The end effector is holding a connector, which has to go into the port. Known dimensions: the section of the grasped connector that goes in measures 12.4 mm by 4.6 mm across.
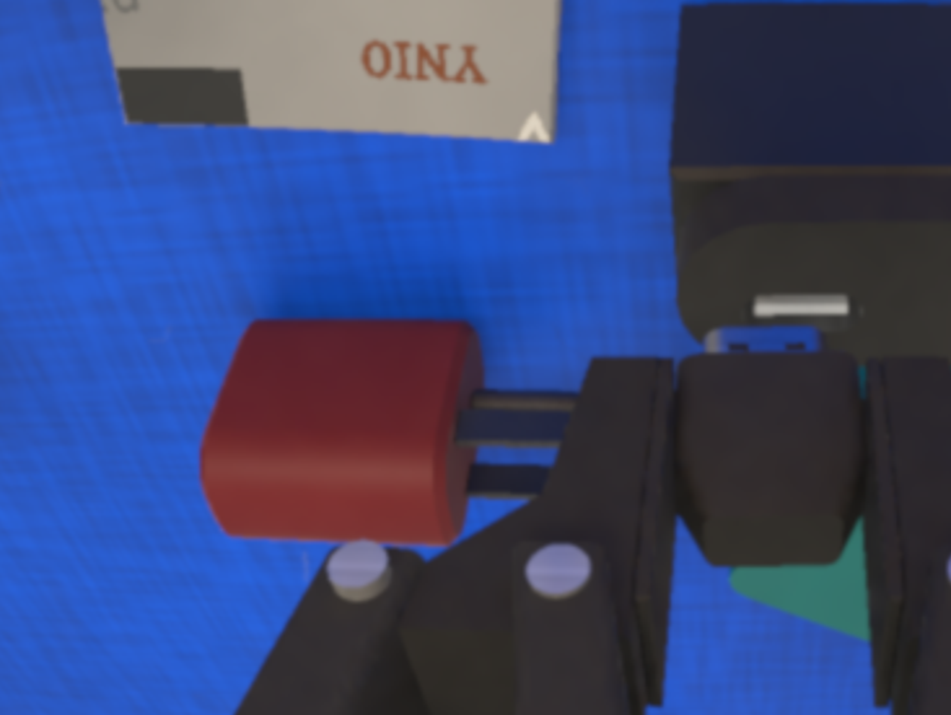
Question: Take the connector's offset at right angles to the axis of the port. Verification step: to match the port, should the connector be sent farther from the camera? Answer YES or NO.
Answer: YES
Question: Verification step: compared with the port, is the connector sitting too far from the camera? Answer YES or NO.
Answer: NO
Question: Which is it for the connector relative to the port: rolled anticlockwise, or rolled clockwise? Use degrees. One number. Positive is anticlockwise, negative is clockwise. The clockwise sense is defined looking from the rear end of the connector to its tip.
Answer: 0
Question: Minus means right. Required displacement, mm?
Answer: -3.9 mm
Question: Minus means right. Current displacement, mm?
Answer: 3.9 mm
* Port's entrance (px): (801, 314)
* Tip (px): (765, 342)
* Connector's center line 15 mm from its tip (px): (770, 457)
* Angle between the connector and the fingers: 5°
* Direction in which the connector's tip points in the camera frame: [-0.02, -0.74, 0.67]
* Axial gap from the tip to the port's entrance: 9.7 mm
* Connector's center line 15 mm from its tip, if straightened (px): (769, 457)
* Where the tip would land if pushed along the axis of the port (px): (763, 278)
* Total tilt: 0°
